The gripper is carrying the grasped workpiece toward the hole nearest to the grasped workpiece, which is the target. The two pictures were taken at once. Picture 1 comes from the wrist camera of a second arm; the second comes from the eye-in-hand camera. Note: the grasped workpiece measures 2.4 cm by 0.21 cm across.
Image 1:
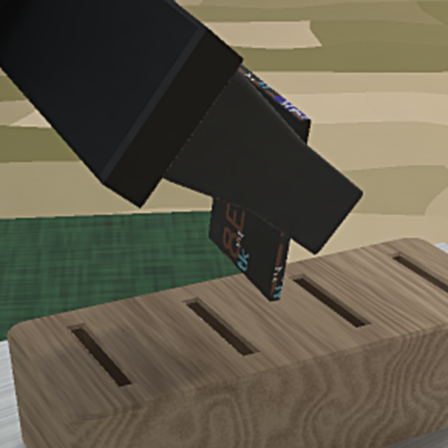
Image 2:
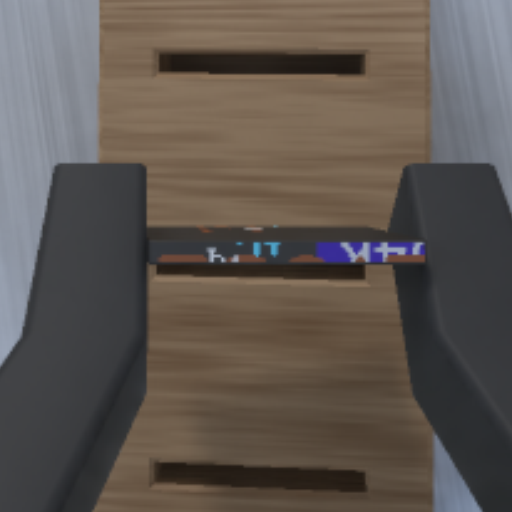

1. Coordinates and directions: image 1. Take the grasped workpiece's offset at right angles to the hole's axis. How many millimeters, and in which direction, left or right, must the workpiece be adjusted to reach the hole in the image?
4.3 mm, left
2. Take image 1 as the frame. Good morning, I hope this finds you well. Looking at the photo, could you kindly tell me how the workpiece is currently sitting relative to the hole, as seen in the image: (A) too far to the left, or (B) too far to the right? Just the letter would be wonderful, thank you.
B
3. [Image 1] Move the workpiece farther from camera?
No
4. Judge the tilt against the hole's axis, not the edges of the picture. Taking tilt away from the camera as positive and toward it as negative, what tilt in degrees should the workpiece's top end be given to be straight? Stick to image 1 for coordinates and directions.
+5°
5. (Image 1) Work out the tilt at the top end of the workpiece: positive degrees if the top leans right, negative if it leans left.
+7°
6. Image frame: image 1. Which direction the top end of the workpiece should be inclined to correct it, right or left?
It should be inclined to the left.
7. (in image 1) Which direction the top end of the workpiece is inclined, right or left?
It is inclined to the right.
